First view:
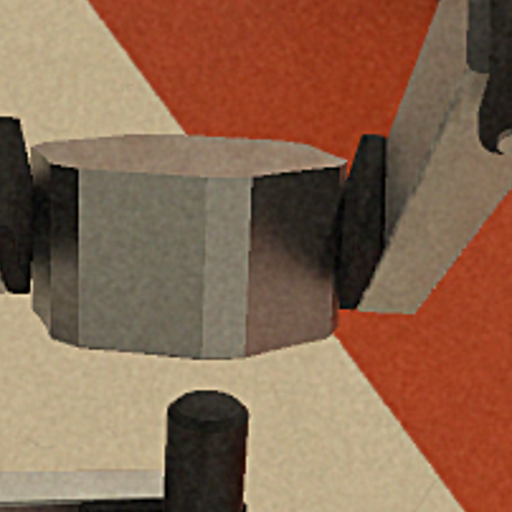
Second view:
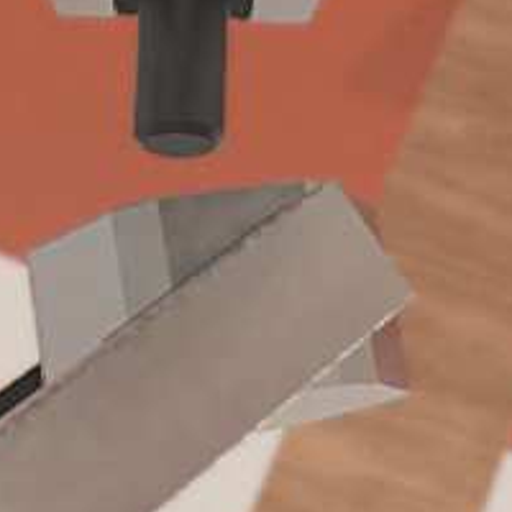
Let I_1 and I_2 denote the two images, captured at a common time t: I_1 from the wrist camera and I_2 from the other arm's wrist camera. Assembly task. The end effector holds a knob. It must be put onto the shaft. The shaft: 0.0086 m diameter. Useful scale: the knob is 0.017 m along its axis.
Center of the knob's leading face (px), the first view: (182, 320)
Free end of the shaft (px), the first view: (208, 405)
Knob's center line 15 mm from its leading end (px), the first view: (186, 171)
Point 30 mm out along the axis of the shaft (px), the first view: (224, 122)
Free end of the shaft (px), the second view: (178, 146)
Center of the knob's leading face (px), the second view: (201, 232)
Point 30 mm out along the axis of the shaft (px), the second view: (166, 476)
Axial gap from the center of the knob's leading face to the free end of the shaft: 8.9 mm
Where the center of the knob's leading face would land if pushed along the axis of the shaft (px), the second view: (204, 138)
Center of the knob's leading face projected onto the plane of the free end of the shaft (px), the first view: (179, 398)
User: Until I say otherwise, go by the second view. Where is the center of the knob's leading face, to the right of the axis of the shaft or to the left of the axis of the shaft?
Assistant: Right
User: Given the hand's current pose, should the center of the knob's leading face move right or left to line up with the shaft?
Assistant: Left
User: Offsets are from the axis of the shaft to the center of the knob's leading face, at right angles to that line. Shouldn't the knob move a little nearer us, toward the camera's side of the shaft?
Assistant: No
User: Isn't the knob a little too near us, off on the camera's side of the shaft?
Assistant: Yes
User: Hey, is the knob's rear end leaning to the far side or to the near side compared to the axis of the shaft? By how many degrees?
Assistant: Far side, 4°
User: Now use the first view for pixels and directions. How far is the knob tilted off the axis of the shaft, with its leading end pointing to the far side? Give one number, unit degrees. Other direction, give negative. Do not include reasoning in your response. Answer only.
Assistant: -12
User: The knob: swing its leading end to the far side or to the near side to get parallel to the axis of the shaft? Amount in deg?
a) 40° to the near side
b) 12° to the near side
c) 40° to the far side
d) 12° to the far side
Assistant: d
